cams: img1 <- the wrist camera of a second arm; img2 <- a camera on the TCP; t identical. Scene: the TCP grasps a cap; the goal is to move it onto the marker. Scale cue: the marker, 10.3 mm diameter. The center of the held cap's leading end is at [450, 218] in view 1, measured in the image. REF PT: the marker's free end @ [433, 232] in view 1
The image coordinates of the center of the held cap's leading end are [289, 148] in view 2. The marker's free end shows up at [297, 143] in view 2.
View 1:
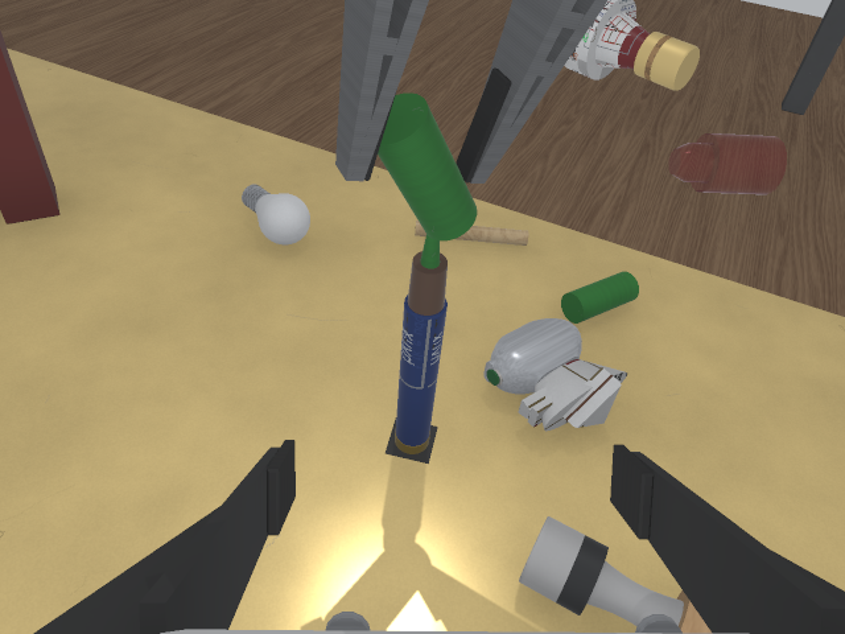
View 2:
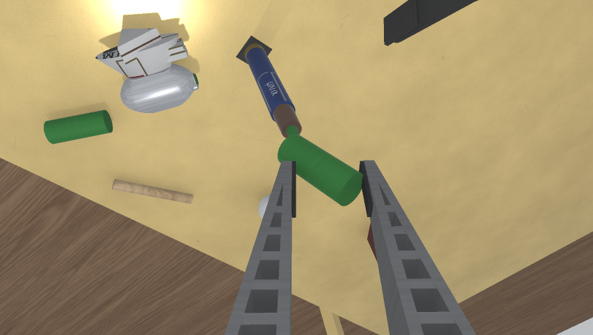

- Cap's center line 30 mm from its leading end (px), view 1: [403, 132]
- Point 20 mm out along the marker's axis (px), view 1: [440, 164]
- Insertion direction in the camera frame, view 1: [-0.07, 0.67, 0.73]
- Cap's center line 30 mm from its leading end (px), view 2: [343, 184]
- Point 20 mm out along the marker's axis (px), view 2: [311, 172]
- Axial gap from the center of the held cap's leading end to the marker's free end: 3 mm
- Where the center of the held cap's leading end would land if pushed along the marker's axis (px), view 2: [287, 144]
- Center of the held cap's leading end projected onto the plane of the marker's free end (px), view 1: [448, 228]
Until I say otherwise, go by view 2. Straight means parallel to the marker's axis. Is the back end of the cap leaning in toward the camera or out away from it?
away
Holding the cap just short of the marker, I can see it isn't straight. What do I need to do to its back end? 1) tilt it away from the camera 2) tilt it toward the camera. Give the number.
2
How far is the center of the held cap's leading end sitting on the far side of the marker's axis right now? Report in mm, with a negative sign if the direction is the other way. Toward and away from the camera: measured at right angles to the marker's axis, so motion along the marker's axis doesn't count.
-2
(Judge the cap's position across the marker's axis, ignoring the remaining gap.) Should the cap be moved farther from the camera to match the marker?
Yes
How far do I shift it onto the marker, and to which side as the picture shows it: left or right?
4 mm to the right
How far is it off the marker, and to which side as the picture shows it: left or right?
4 mm to the left
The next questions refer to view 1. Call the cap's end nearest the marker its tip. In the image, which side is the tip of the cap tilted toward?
Right
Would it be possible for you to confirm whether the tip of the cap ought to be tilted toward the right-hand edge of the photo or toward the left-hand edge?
It ought to be tilted toward the left-hand edge.
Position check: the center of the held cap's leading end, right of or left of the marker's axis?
Right
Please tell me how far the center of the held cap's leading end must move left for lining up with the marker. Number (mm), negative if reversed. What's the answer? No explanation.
4
